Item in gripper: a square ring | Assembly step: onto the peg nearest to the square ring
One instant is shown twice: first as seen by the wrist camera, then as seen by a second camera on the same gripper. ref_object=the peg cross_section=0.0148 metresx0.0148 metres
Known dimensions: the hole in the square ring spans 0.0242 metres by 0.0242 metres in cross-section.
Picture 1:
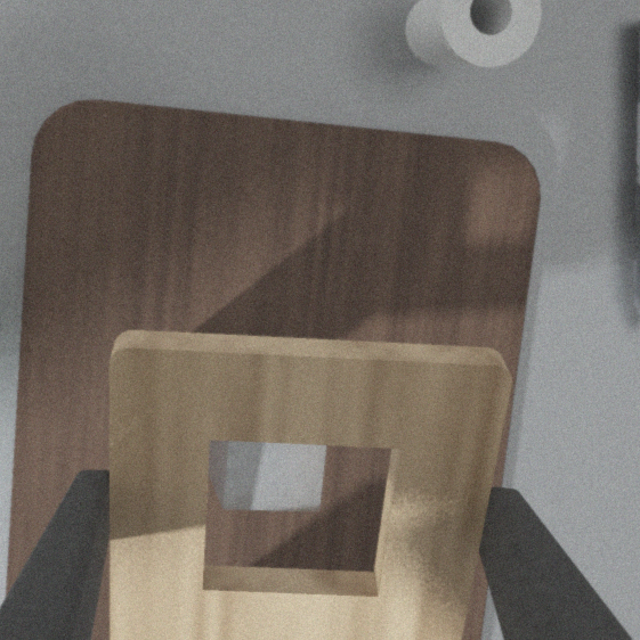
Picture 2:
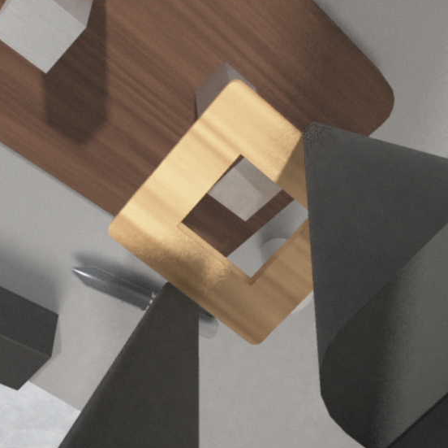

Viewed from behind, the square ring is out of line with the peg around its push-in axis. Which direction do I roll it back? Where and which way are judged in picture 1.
Clockwise
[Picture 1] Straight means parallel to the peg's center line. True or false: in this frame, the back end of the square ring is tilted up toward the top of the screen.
False
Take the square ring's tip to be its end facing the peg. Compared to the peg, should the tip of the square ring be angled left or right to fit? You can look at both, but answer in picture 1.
Left.
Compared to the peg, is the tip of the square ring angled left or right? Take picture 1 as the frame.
Right.
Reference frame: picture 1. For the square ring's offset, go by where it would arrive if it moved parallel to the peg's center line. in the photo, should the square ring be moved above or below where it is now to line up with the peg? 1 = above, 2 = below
1
